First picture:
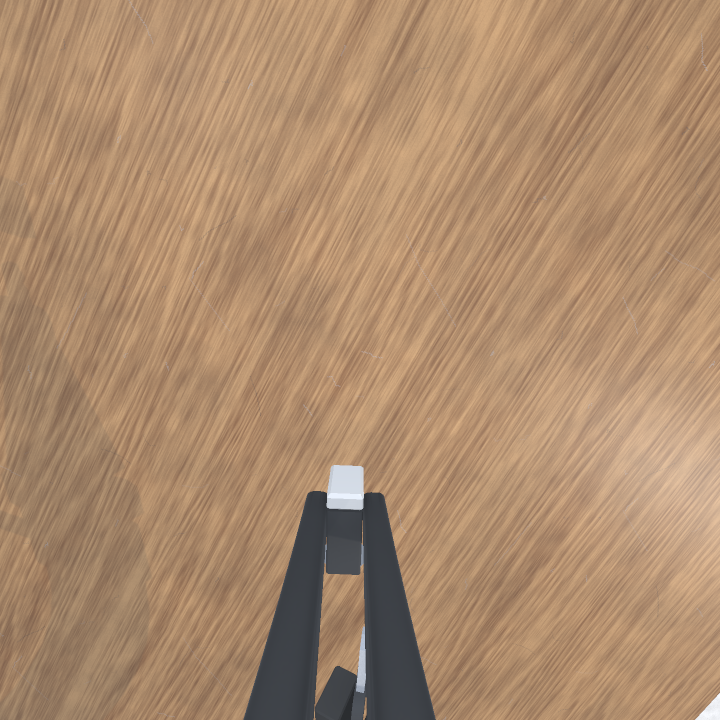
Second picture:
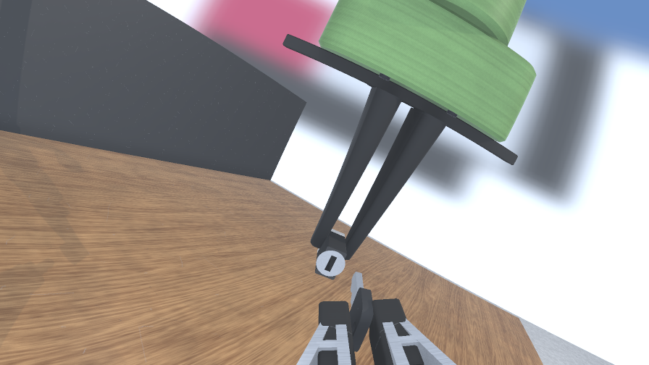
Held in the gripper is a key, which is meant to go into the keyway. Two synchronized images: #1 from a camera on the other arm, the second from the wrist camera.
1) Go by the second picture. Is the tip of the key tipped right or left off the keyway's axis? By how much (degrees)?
2° right
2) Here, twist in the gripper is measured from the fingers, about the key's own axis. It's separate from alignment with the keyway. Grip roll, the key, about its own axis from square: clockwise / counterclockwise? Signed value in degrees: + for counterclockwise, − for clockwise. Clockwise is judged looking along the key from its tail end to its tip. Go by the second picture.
-16
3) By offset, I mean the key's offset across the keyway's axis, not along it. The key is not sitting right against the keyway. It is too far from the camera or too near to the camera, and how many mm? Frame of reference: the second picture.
Too near to the camera, by 4 mm.
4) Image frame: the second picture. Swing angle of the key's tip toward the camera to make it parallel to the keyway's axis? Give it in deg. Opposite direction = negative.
1
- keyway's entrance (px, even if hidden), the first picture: (344, 553)
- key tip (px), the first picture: (366, 630)
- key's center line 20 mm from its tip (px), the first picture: (362, 675)
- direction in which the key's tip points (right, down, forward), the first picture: [0.06, -0.95, -0.30]
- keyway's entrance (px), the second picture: (330, 263)
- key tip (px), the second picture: (355, 277)
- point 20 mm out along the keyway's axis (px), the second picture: (330, 283)
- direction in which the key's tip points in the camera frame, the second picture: [0.06, -0.19, 0.98]
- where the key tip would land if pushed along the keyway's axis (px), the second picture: (352, 255)
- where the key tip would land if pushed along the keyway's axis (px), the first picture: (369, 576)
